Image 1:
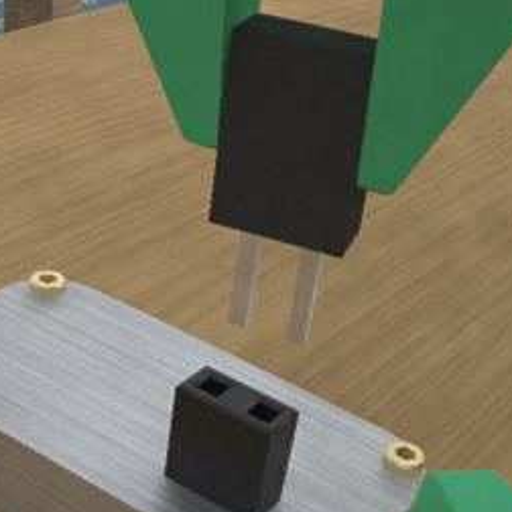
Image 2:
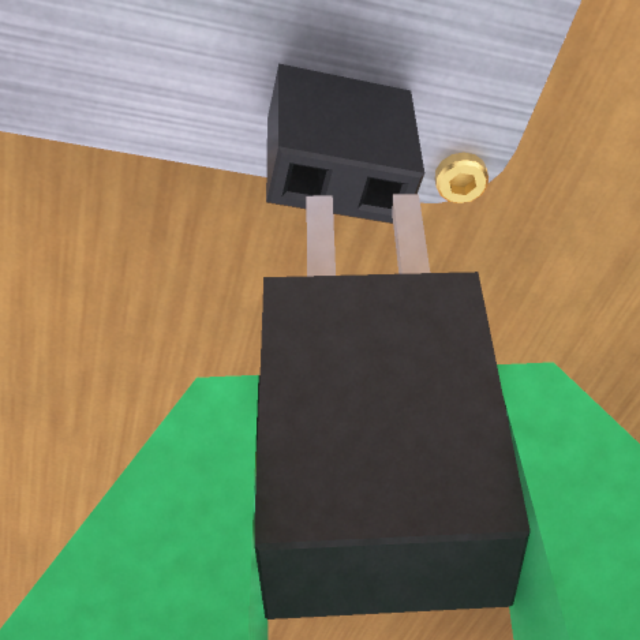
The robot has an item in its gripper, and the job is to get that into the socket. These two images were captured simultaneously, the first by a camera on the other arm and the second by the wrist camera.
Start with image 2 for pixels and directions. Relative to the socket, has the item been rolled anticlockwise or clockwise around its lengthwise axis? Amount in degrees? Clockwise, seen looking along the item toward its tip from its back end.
anticlockwise, 13.9 degrees
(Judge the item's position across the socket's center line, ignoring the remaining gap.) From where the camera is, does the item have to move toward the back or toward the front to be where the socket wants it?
back
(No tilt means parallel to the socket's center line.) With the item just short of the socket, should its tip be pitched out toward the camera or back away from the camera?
Out toward the camera
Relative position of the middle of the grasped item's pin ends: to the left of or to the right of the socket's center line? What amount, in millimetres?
right, 2 mm
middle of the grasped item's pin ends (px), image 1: [267, 330]
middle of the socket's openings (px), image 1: [237, 396]
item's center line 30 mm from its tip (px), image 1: [302, 112]
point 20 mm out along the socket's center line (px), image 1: [259, 263]
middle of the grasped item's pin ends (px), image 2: [362, 205]
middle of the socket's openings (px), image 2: [345, 190]
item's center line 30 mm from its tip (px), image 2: [382, 458]
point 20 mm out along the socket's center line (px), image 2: [355, 330]
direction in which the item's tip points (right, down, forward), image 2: [-0.08, -0.72, 0.69]
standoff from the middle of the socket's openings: 8 mm
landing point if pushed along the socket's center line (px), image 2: [357, 152]
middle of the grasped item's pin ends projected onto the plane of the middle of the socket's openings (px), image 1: [258, 382]
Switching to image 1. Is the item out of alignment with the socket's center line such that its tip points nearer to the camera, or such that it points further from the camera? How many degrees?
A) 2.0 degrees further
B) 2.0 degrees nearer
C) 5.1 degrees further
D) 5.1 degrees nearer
B
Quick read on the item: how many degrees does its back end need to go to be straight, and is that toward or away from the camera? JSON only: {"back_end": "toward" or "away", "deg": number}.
{"back_end": "toward", "deg": 2.0}
